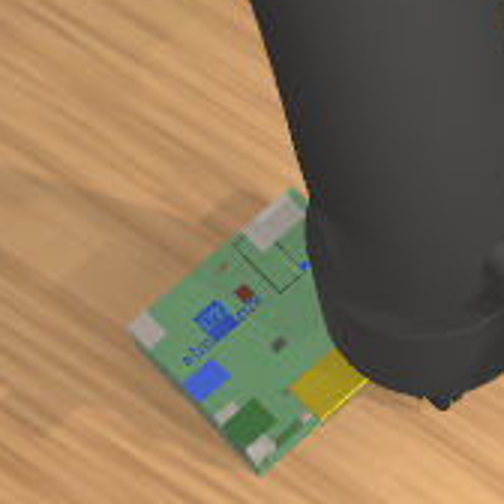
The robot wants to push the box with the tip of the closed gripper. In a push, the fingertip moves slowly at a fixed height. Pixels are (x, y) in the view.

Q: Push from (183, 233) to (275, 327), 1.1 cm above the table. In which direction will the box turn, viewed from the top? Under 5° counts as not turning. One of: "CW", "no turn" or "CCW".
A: no turn
